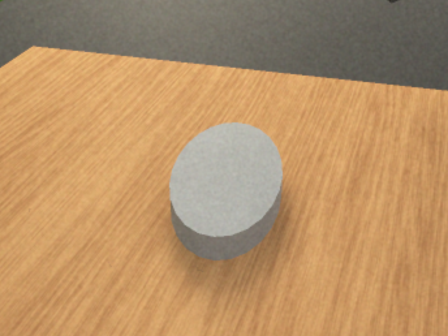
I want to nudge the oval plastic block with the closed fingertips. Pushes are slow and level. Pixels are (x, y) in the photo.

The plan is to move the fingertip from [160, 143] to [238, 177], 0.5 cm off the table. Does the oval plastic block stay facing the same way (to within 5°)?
No
